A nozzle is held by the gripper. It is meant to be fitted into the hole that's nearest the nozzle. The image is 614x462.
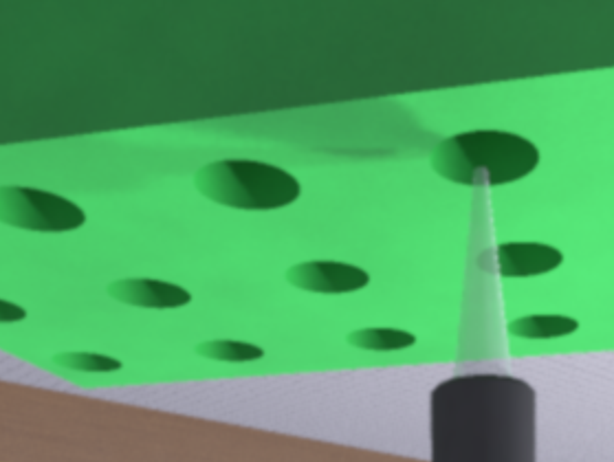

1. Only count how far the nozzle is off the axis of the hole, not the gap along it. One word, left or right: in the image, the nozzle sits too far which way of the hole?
left
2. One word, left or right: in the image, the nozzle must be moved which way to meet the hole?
right
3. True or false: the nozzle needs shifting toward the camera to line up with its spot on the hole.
False
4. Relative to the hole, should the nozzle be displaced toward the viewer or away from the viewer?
Away from the viewer
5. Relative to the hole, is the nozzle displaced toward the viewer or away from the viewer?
Toward the viewer
